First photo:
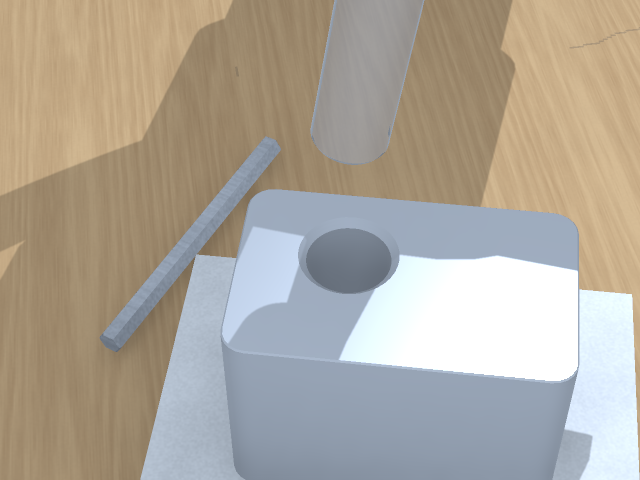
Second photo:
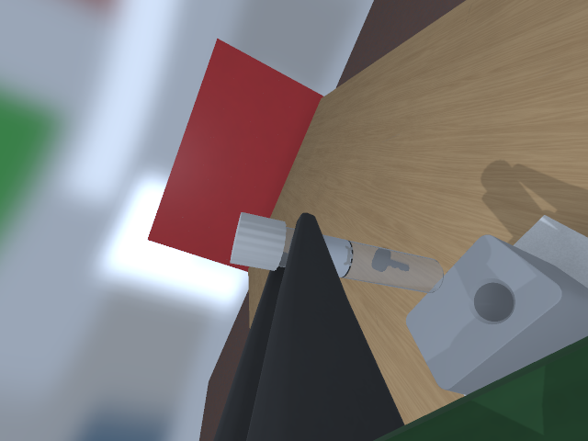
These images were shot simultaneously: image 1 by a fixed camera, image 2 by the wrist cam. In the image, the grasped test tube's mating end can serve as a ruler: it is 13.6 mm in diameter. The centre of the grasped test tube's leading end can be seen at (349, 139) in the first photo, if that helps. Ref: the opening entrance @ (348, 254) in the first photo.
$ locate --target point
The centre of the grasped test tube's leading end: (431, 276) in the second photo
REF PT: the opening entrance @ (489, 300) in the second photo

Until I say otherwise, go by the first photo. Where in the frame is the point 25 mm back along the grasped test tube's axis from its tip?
(374, 24)
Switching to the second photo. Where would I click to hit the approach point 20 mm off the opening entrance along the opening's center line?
(454, 287)
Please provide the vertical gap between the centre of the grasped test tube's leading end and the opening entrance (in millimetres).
32 mm
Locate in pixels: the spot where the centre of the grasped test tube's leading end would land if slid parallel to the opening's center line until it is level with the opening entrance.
(487, 298)
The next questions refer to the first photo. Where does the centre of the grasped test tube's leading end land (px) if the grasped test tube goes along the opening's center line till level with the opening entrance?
(347, 259)
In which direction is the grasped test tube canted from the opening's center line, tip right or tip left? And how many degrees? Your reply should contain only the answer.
Left, 9 degrees
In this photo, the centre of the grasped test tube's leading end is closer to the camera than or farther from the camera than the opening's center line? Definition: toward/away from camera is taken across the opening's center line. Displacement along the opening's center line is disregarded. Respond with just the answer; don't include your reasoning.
Closer
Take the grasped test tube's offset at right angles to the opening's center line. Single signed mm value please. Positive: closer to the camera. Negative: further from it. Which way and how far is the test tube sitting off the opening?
1
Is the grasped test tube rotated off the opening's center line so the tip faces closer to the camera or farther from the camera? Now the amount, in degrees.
Closer, 1 degree
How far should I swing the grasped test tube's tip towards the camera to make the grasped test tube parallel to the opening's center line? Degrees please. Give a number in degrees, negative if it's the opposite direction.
-1
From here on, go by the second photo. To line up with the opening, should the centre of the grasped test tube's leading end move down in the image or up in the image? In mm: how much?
Down, 1 mm
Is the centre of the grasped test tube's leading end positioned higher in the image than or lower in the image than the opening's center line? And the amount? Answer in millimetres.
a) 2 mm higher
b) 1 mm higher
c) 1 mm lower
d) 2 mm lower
b
